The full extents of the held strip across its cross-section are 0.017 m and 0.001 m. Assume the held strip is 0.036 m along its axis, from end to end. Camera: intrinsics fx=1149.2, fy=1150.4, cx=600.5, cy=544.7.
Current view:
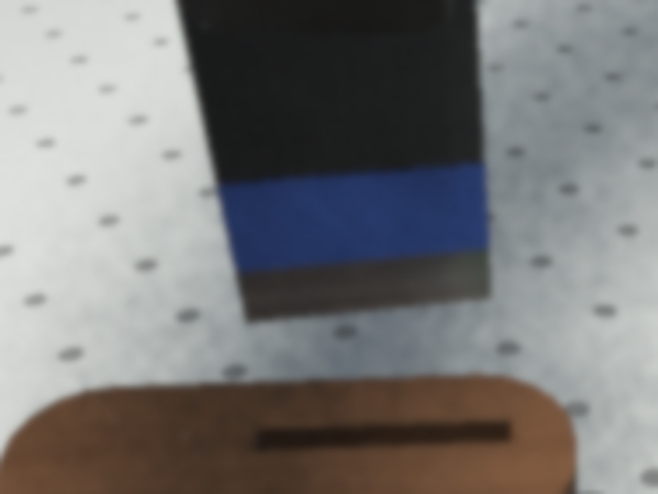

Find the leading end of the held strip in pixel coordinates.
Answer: x=370, y=307
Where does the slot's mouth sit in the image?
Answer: x=383, y=432
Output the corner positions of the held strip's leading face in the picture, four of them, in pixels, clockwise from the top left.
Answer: x=245, y=316, x=490, y=292, x=492, y=299, x=245, y=324
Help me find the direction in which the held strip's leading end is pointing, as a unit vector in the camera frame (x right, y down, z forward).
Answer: [-0.02, 0.72, 0.69]
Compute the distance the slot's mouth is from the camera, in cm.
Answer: 8.4 cm
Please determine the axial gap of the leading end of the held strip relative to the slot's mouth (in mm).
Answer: 7
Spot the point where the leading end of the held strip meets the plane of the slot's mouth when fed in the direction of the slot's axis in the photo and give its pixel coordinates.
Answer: x=381, y=374
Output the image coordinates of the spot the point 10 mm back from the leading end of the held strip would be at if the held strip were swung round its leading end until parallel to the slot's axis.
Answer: x=351, y=186
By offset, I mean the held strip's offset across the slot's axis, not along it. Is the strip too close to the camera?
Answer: No.
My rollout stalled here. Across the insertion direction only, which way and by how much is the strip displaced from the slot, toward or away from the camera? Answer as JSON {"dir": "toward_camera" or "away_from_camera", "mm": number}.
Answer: {"dir": "away_from_camera", "mm": 6}
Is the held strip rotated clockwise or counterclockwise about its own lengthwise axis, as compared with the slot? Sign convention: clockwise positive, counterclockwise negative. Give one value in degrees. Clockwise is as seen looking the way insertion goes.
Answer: -8
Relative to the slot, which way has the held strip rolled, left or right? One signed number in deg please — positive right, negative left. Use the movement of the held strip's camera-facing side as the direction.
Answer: 8
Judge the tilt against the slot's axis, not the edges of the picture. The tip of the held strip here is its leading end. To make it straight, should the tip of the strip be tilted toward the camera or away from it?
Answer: The tip should be tilted 10° away from the camera.
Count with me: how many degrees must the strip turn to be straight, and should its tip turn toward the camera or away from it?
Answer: 10 degrees, away from the camera.
